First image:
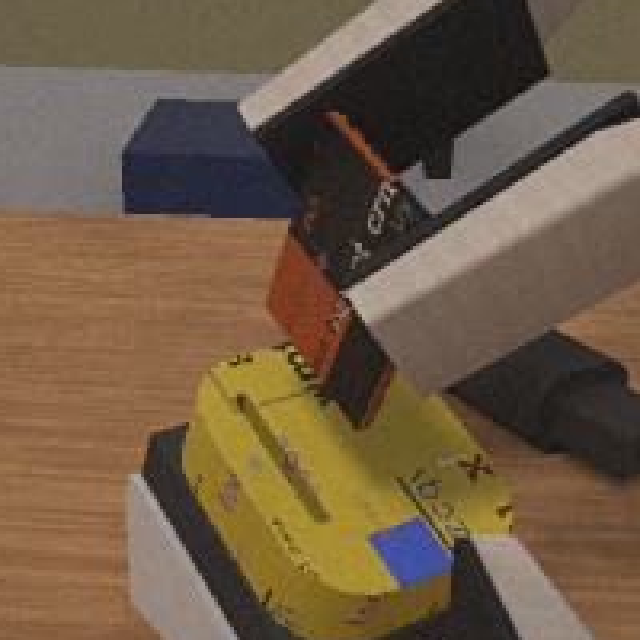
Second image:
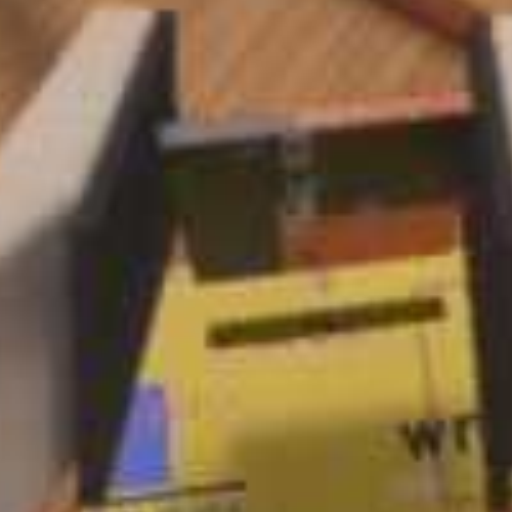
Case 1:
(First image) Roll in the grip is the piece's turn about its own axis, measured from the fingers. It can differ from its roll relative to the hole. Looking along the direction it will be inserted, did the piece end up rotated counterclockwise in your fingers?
Yes
